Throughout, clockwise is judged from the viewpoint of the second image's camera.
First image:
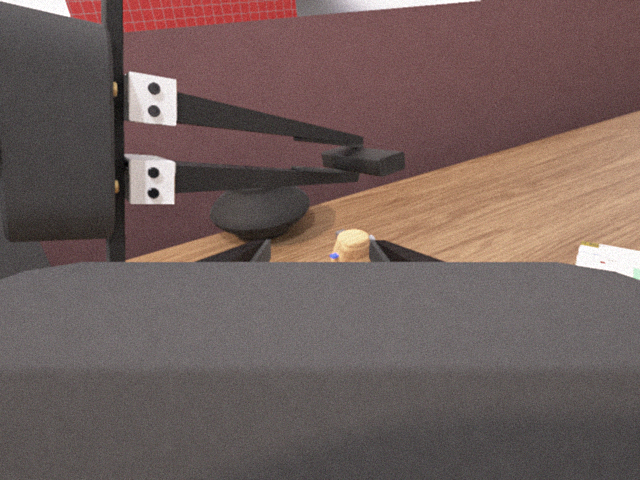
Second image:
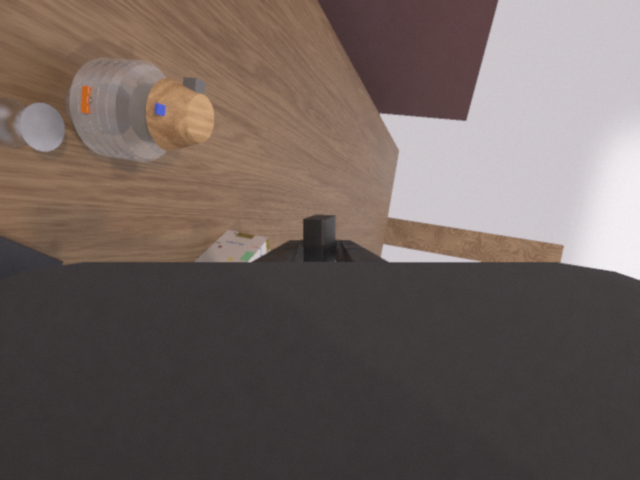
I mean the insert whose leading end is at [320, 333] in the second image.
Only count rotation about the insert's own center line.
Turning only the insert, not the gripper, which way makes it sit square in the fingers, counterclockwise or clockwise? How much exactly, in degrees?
counterclockwise, 18°
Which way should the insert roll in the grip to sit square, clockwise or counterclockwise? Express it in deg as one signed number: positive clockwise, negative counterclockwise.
-18
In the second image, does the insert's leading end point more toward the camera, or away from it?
away
